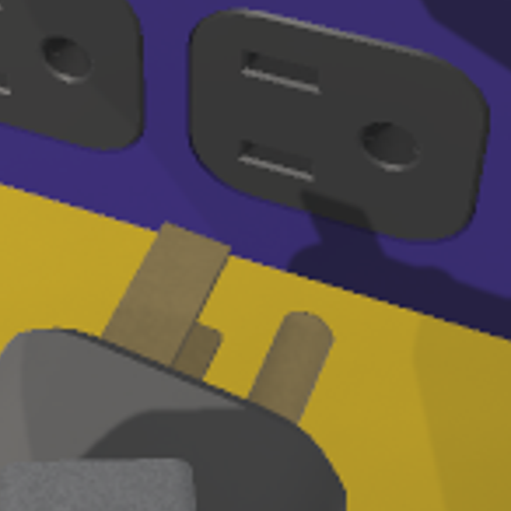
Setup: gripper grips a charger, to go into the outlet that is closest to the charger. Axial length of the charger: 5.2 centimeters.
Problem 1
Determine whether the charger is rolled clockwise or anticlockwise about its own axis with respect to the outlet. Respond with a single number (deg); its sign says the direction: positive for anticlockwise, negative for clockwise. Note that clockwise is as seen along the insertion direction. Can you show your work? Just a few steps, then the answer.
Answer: Across its leading end, its midline runs from [164, 268] to [334, 335]
Matched to the outlet, that would run from [164, 271] to [335, 333]
So it's rolled about 3° clockwise
Answer: -3
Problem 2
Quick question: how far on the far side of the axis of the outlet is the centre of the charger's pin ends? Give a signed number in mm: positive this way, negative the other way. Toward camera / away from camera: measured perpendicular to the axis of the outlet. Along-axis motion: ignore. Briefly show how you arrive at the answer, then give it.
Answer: Leading end at [247, 301], outlet at [329, 130]
Gap along the axis ≈ 20.3 mm
Pushed straight in, it lands at [311, 145]
Its miss has a component of 20.4 px further from the camera
Scale that way ≈ 6.71 px/mm
Offset = 20.4 / 6.71 = 3.0 mm
Answer: 3.0
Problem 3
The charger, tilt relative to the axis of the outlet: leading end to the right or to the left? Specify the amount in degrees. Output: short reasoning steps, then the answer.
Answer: Leading end at [247, 301]
10 mm back along its center line: [205, 388]
If it were straight, that would be at [211, 391]
The difference has a component of 6.2 px to the left
At about 11.96 px/mm, that's 6.2 / 11.96 = 0.5 mm
Its tail end leans asin(0.5 / 10) = 3° that way, so its leading end points to the right
Answer: Right, 3 deg
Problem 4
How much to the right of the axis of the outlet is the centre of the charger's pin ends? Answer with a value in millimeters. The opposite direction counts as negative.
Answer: -1.1
